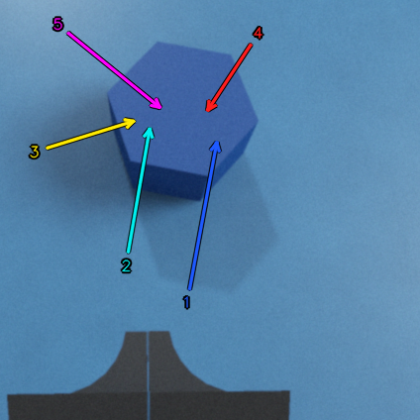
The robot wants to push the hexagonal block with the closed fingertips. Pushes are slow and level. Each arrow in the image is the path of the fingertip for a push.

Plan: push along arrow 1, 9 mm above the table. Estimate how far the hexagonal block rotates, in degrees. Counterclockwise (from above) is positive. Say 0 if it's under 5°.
27

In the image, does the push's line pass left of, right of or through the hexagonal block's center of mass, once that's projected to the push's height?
Right of it

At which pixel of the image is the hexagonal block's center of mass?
[179, 124]

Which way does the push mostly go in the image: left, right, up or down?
up

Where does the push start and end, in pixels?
From [189, 289] to [216, 142]
